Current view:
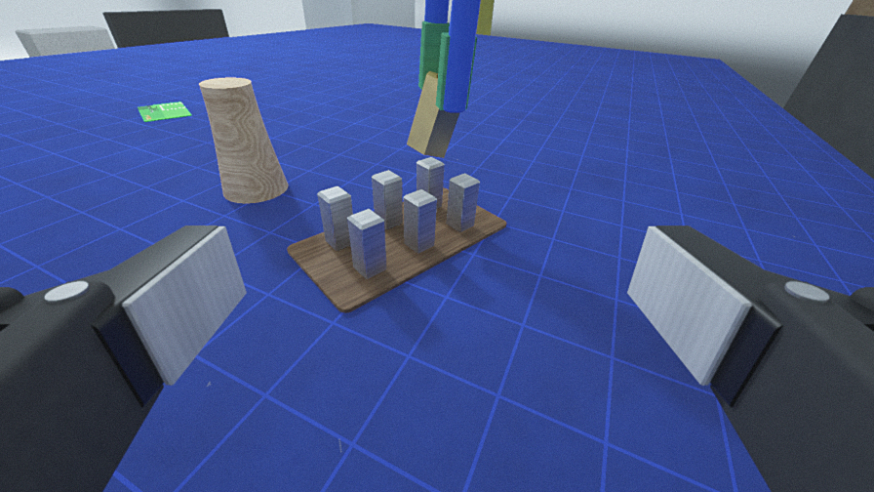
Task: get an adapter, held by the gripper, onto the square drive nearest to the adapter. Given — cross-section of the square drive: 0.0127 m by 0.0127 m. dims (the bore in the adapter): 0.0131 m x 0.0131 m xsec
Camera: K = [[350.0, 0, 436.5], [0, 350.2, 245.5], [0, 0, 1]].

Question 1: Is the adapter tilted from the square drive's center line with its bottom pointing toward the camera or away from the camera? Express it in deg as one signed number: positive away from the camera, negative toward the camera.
-2
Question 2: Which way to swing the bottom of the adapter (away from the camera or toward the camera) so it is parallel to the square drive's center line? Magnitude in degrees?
Away, 2 degrees
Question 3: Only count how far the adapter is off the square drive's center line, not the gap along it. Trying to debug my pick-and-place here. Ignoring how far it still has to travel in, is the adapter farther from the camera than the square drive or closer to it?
Closer
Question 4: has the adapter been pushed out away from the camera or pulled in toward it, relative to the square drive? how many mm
pulled in toward the camera, 3.8 mm
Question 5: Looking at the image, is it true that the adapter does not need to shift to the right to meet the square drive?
No
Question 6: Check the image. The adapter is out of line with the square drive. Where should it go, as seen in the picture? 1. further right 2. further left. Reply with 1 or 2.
1
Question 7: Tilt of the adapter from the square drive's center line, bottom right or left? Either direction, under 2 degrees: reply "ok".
Left
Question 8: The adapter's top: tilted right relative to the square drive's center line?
Yes
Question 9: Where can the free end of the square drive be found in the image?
(430, 161)
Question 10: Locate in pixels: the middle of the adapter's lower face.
(426, 148)
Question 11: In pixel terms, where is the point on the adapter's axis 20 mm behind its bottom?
(437, 114)
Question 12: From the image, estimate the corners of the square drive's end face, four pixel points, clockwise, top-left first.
(418, 160), (431, 156), (442, 162), (429, 166)
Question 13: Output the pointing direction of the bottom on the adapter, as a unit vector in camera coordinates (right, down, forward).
[-0.32, 0.78, 0.54]
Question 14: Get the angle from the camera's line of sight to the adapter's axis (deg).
72 degrees
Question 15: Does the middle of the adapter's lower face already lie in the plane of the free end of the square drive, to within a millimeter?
No
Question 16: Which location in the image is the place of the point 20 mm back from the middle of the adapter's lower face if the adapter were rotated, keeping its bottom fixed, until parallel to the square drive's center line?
(427, 112)
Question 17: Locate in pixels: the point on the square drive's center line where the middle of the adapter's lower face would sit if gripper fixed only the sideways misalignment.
(431, 145)
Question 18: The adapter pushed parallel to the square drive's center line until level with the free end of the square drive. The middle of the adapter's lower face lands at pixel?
(426, 163)
